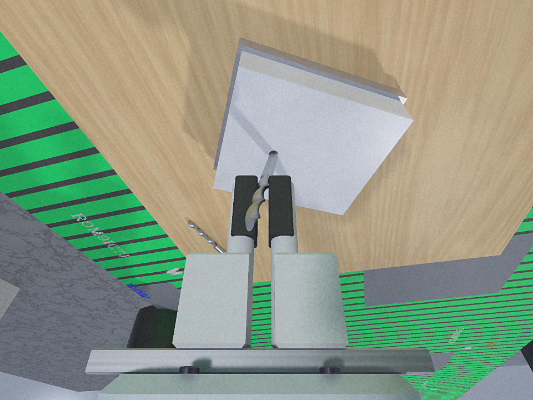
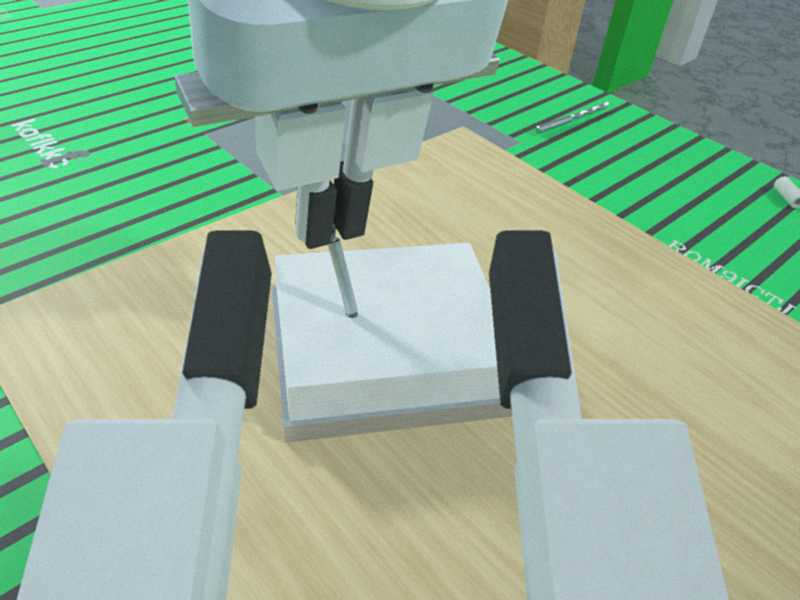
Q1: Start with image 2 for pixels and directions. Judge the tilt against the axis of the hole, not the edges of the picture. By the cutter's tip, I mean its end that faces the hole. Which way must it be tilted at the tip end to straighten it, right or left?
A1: left
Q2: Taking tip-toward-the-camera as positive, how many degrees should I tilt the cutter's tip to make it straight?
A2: -15 degrees
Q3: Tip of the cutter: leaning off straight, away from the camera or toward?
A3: Toward
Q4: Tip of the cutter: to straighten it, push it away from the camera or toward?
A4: Away
